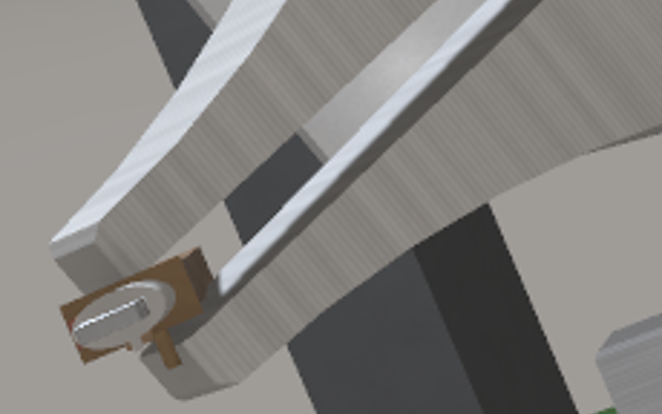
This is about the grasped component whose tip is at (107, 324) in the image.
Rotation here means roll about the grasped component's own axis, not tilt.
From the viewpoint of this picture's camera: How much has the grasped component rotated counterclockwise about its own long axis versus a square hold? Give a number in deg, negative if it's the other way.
-16
